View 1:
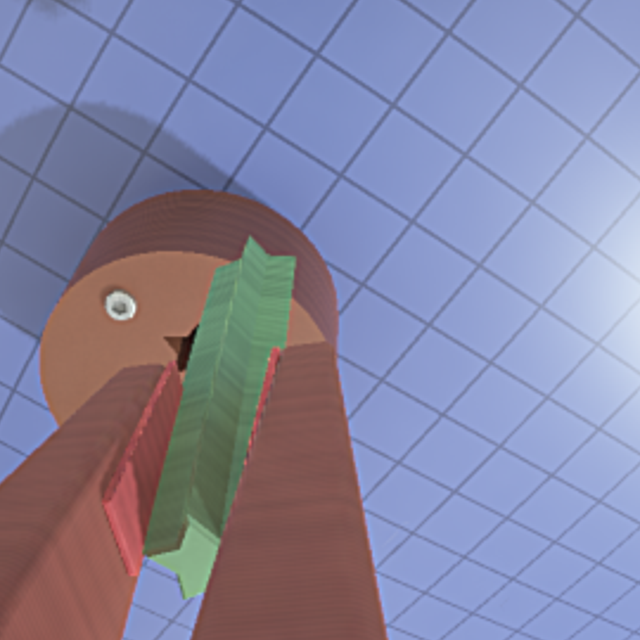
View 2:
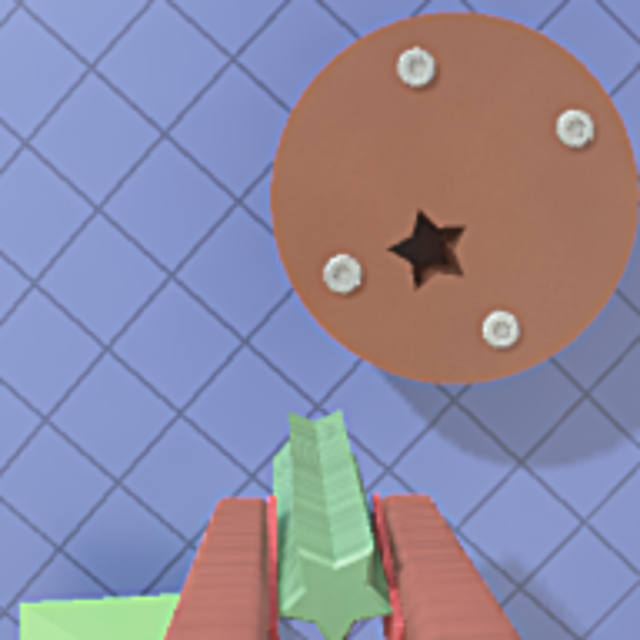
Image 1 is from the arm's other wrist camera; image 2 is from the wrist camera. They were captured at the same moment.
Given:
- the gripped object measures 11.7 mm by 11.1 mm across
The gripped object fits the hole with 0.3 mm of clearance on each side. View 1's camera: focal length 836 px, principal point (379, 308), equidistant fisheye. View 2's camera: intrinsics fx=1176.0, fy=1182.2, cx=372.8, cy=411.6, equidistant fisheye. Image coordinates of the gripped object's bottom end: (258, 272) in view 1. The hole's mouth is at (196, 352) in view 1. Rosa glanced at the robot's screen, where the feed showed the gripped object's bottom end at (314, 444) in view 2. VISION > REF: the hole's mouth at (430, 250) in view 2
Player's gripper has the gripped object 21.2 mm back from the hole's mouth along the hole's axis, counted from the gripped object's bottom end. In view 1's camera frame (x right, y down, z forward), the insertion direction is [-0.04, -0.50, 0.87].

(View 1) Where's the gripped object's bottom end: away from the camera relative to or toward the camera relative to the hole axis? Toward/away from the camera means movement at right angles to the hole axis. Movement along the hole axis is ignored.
Toward

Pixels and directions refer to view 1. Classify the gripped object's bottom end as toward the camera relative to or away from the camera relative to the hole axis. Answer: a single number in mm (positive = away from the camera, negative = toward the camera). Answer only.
-30

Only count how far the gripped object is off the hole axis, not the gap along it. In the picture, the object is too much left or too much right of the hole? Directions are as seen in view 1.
Too much right

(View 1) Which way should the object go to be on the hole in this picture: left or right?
left

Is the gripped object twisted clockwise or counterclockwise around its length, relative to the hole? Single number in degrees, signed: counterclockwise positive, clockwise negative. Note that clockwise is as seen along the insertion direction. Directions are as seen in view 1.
+20

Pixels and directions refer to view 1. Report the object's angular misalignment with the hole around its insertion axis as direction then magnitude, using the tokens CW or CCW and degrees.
CCW 20

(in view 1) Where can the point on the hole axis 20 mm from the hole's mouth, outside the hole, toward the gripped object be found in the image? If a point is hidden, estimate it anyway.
(179, 419)

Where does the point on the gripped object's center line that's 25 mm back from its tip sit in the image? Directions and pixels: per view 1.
(239, 371)

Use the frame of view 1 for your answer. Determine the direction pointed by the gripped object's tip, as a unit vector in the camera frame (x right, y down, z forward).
[-0.04, -0.50, 0.87]

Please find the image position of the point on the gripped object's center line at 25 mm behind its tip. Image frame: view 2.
(322, 498)

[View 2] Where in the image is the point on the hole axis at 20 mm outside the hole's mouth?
(449, 264)

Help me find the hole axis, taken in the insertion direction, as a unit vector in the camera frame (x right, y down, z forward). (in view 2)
[-0.08, -0.23, 0.97]

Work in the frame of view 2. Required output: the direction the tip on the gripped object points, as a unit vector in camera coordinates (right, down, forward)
[-0.08, -0.23, 0.97]

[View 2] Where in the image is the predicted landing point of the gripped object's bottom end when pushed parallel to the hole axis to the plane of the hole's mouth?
(310, 409)

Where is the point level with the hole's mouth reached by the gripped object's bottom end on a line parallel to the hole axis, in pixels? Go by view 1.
(270, 213)

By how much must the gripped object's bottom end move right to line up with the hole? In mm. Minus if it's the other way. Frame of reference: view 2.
+19
